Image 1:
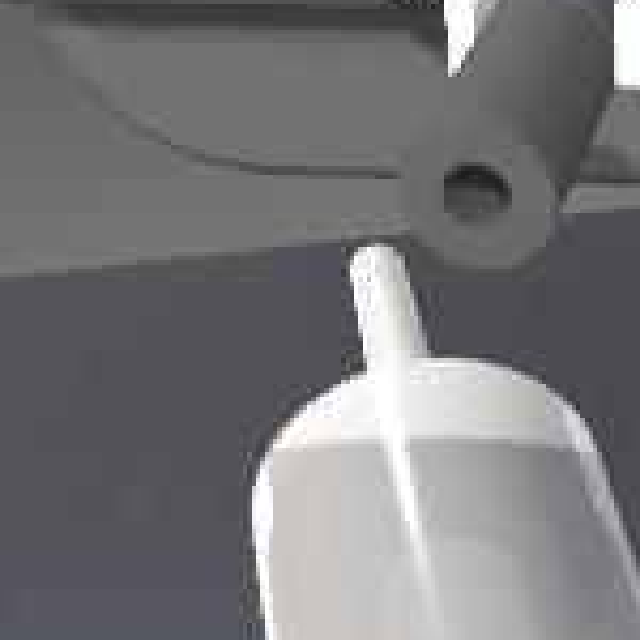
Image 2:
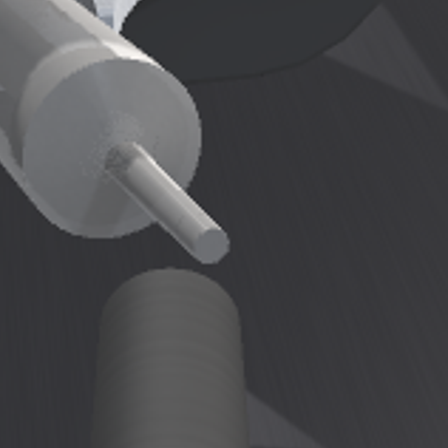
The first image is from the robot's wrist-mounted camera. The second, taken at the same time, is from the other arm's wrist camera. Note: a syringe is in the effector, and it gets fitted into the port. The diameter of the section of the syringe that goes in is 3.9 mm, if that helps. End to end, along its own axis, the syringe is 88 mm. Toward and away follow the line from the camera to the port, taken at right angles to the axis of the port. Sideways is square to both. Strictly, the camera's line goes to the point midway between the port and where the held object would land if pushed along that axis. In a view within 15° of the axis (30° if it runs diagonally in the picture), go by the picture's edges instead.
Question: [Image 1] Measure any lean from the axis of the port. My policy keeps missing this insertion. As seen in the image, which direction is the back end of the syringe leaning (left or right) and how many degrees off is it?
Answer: Right, 21 degrees
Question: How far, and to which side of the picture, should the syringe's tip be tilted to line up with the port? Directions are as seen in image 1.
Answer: 21° to the right
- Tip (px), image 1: [377, 268]
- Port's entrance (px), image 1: [476, 196]
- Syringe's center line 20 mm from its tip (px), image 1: [422, 470]
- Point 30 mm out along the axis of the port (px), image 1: [339, 460]
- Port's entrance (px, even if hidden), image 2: [170, 328]
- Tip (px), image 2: [211, 246]
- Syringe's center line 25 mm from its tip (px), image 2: [106, 143]
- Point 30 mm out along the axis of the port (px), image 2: [170, 150]
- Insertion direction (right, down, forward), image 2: [0.00, 0.51, -0.86]
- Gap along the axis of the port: 11 mm
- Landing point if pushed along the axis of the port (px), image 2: [215, 320]
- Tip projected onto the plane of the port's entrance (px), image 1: [424, 185]
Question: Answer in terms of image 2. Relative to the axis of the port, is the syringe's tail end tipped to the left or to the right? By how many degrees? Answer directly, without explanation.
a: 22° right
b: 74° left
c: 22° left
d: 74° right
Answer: c
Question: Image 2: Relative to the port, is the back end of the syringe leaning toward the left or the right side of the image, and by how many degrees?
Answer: Toward the left side, 22 degrees
